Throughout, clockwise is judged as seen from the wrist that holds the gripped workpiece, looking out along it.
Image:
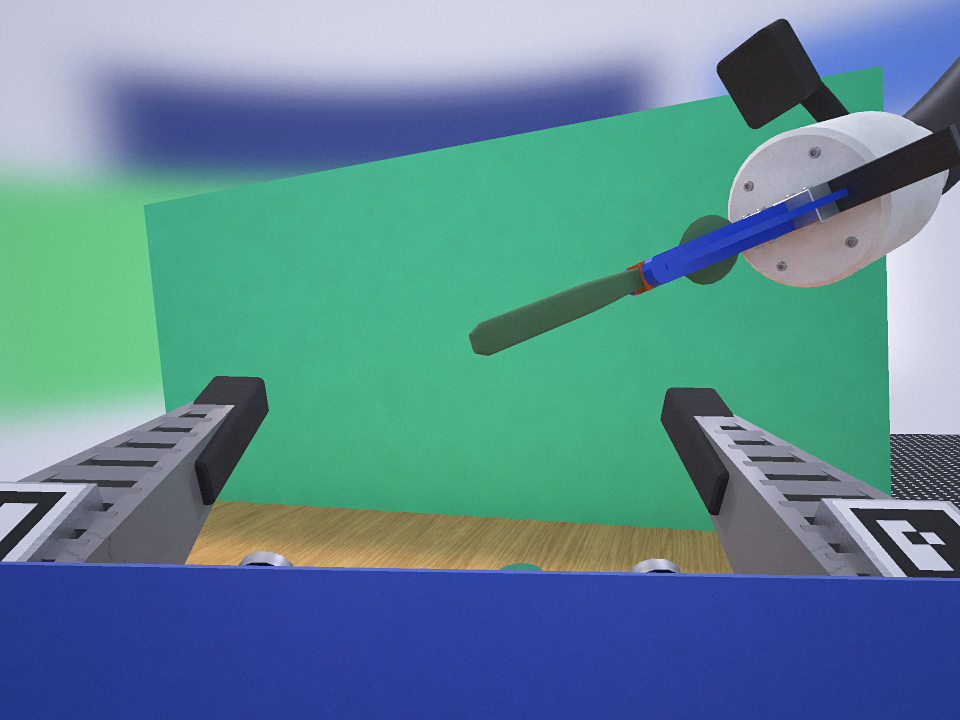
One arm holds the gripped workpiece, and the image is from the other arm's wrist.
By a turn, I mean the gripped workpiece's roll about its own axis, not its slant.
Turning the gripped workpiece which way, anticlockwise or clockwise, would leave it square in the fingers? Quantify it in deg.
12.6° clockwise
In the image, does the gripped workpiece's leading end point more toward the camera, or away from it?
Toward
